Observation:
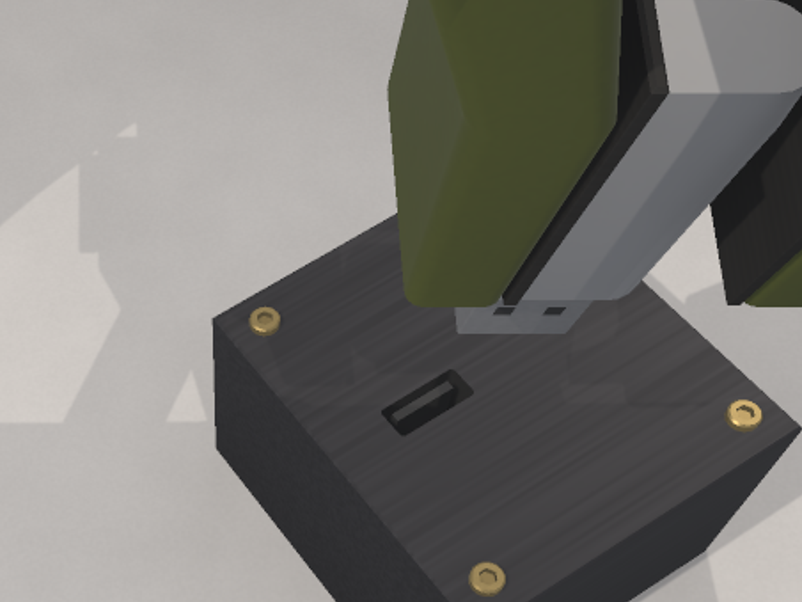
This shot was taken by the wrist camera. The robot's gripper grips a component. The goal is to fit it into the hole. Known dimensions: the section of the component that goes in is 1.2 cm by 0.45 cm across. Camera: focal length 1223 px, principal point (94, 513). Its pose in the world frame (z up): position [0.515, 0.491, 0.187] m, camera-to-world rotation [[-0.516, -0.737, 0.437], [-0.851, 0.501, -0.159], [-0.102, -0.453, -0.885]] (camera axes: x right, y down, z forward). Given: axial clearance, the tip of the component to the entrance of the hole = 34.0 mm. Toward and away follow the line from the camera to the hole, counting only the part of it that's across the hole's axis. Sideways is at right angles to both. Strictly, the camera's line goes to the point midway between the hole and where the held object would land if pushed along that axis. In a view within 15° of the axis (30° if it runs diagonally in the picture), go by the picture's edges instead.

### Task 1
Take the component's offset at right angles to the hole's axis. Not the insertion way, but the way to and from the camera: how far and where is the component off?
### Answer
9 mm too close to the camera

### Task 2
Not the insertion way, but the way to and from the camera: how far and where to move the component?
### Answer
9 mm farther from the camera

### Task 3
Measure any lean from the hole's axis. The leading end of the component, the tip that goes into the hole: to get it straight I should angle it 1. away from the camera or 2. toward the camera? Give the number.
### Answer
2

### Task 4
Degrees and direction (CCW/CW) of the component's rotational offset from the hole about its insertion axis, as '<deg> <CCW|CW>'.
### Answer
32 CW

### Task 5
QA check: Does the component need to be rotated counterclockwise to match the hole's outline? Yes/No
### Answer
Yes

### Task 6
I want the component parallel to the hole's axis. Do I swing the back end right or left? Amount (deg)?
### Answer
9° left

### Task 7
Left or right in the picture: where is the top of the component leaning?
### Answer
Right

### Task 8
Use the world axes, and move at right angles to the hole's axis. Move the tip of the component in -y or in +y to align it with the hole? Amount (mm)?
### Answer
3 mm -y

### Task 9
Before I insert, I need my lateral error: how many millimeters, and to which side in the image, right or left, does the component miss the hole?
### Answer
6 mm, right

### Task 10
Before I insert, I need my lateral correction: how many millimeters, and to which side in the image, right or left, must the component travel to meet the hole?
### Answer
6 mm, left

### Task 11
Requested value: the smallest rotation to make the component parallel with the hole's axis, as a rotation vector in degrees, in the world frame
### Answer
[0, 11, 0]

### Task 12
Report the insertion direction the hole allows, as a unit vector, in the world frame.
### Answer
[0.00, 0.00, -1.00]

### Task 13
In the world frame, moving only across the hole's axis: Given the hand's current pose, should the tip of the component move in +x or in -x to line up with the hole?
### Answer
+x
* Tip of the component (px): (509, 316)
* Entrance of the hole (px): (427, 402)
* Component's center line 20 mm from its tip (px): (577, 221)
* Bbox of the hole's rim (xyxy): [379, 367, 476, 437]
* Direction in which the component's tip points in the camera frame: [0.00, 0.30, 0.96]
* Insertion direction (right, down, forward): [0.10, 0.45, 0.89]
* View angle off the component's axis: 32°
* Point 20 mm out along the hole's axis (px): (450, 316)
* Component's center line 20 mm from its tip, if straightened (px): (550, 191)
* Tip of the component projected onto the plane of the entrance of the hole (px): (458, 466)
